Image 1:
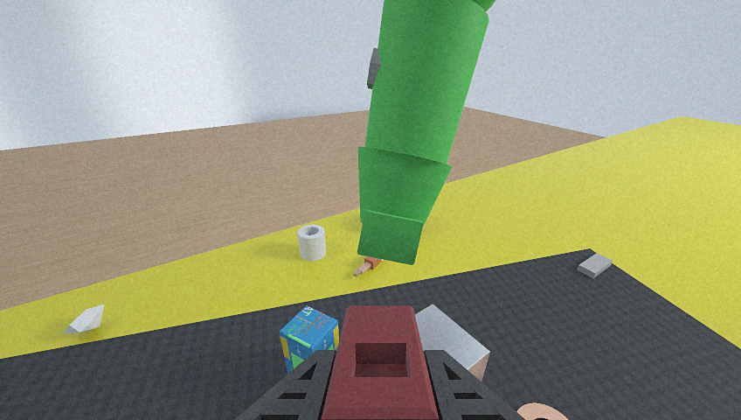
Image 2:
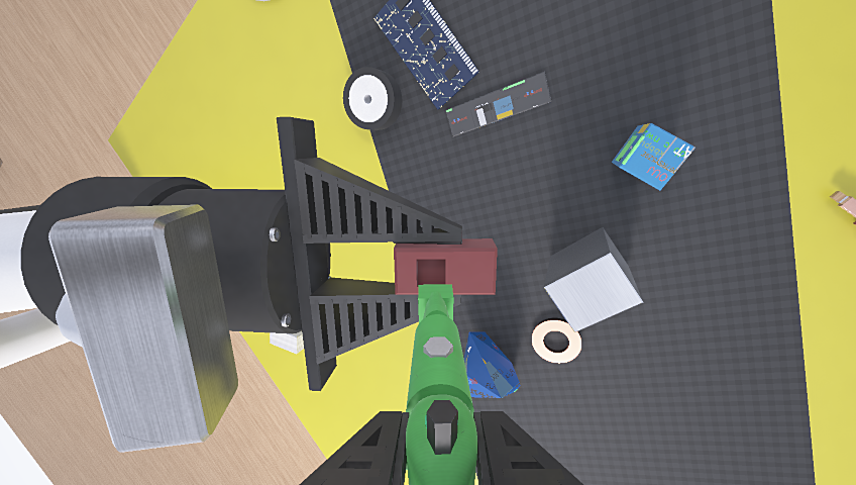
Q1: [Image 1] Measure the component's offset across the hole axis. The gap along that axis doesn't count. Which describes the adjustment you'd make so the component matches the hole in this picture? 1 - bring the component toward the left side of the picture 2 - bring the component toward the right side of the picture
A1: 1
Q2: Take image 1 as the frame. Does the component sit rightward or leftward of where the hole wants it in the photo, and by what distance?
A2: Rightward, 1 mm
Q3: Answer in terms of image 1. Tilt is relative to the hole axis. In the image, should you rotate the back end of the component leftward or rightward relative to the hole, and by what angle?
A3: Leftward, 12°
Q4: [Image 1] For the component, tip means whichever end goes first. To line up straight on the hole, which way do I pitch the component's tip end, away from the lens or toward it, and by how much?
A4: Away from the lens, 2°
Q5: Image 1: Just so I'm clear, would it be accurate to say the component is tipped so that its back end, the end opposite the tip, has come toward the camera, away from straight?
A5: No
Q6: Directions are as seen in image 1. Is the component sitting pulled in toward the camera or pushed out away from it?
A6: Pushed out away from the camera, 2 mm.
